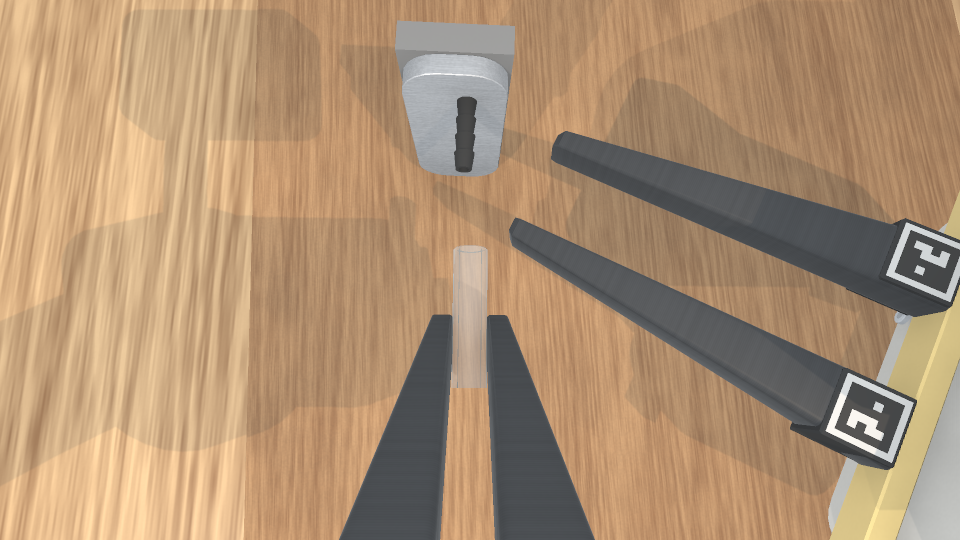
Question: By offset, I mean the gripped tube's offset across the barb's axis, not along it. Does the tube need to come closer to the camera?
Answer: Yes.
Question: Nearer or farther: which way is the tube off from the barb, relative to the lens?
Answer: Farther
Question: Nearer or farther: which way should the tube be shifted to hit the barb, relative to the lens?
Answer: Nearer
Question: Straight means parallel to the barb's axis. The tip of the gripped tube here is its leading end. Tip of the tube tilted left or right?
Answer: Left
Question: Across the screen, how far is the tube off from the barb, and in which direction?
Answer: 2.9 mm to the right
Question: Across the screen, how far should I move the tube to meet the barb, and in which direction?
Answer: 2.9 mm to the left
